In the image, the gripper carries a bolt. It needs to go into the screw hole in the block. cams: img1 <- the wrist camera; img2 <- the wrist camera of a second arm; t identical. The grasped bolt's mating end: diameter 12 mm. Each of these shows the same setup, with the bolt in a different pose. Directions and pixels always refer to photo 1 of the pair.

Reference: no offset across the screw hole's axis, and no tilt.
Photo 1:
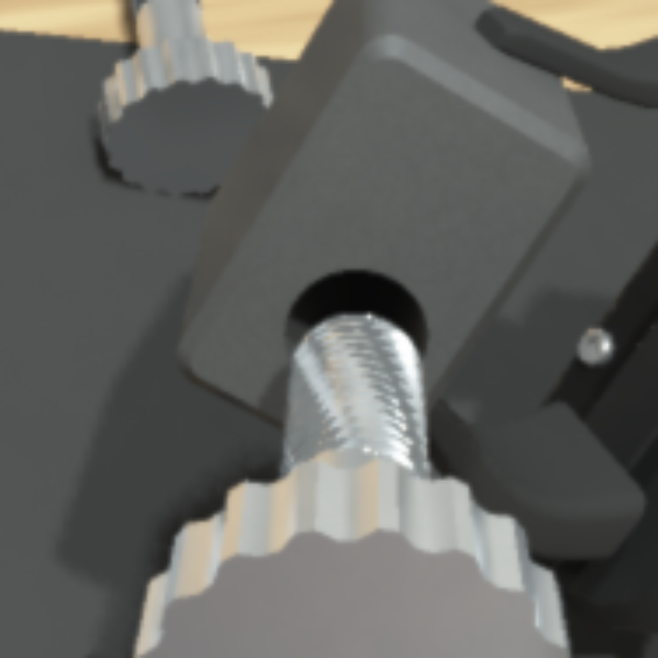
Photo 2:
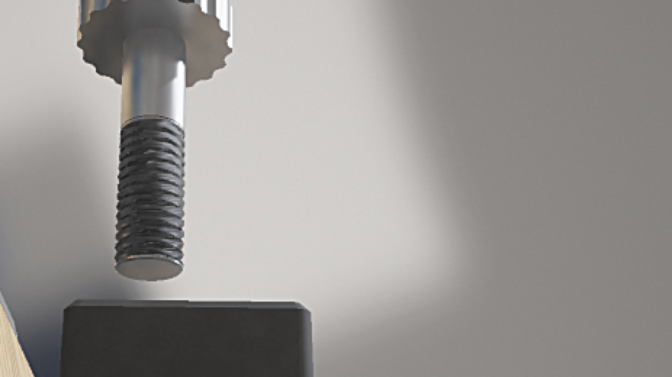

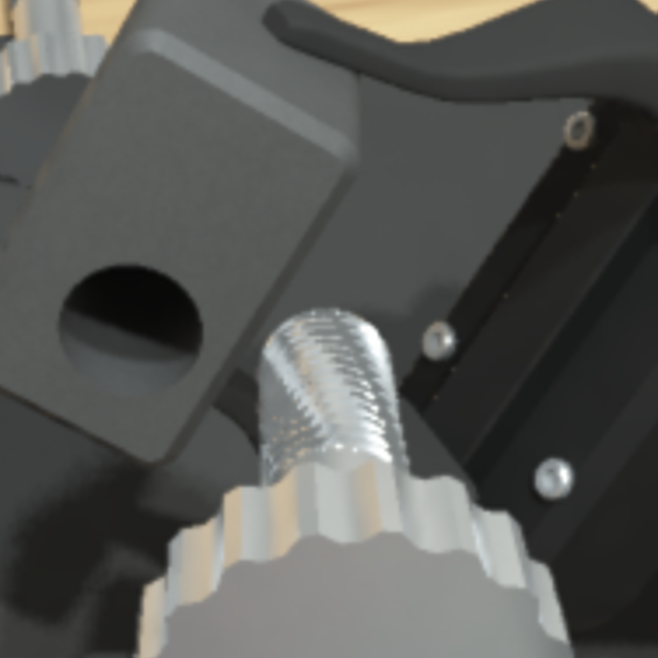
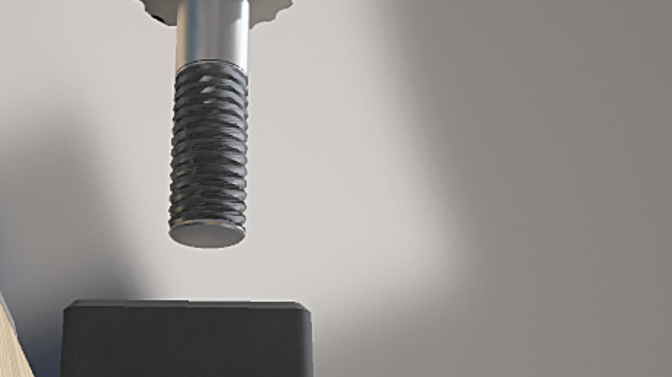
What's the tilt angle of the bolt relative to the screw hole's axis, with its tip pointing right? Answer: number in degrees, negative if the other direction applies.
-3

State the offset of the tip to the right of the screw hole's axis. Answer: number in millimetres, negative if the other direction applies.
17.8
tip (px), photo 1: [324, 367]
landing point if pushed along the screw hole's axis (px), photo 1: [326, 331]

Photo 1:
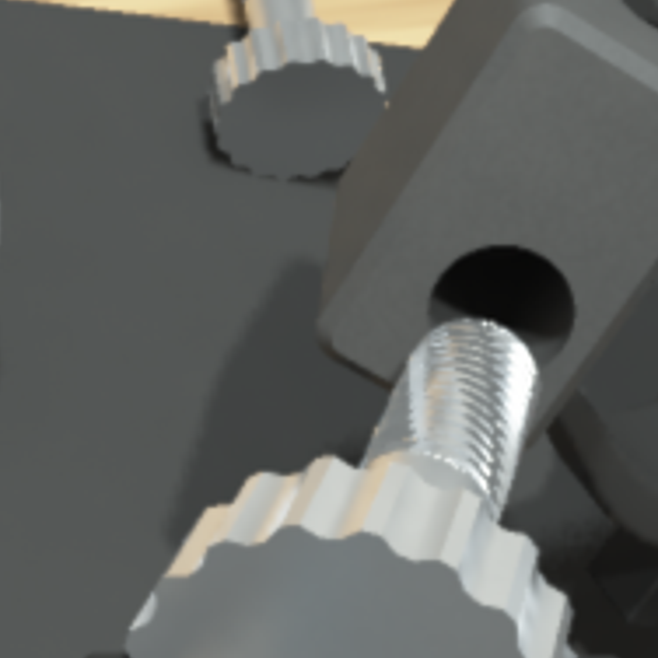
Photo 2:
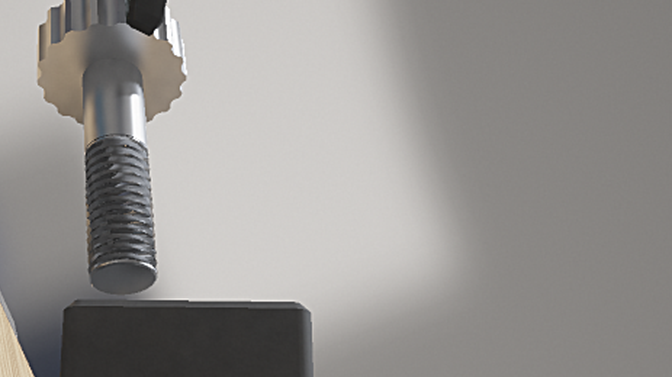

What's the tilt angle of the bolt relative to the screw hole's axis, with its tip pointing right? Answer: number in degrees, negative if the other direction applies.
10

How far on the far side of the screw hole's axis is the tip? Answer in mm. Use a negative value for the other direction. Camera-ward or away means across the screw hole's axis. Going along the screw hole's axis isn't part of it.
3.3

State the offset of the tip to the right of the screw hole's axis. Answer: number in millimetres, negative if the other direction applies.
-2.7
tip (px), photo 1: [474, 377]
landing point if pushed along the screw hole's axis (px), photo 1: [473, 348]

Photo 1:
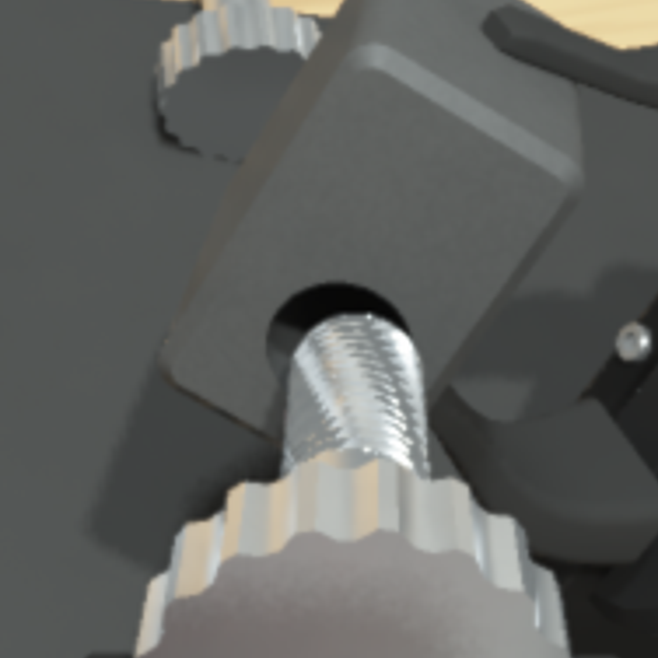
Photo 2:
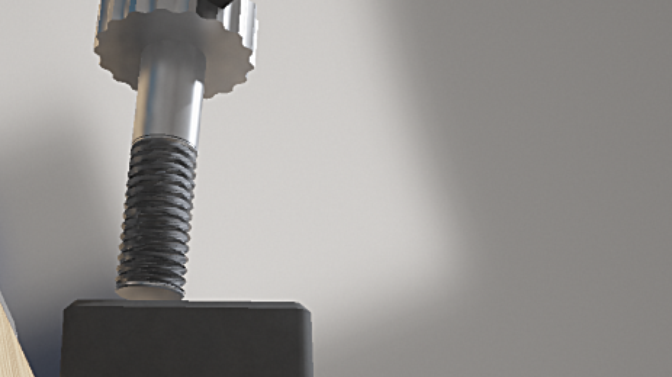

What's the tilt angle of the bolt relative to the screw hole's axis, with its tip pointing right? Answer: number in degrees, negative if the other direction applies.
-4

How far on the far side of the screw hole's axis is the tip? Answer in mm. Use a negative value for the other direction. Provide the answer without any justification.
0.4

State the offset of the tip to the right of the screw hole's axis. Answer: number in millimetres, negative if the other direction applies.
1.9
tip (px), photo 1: [356, 372]
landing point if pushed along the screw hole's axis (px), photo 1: [358, 357]

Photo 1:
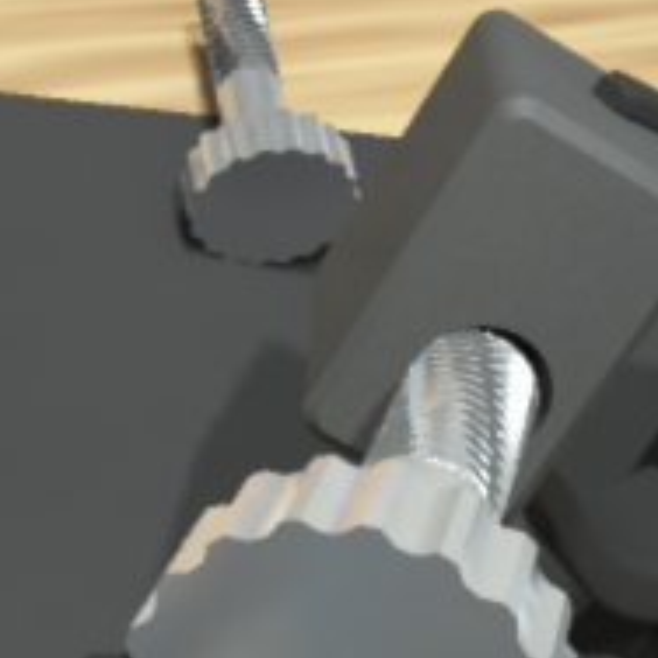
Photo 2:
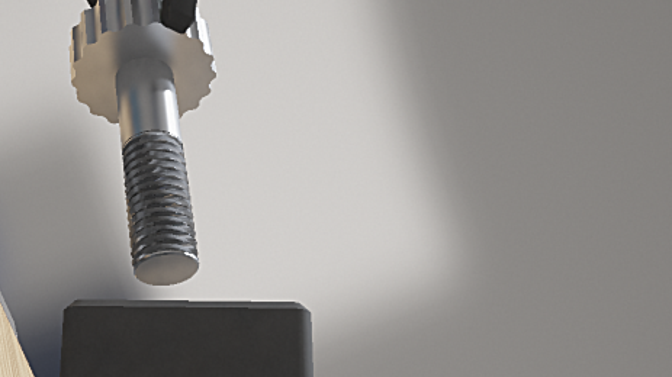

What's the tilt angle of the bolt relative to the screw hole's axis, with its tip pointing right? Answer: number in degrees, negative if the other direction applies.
12

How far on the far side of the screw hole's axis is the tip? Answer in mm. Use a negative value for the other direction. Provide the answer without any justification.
-4.3

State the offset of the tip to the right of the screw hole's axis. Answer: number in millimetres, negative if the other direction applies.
-0.7
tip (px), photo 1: [473, 389]
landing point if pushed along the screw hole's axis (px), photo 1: [469, 351]
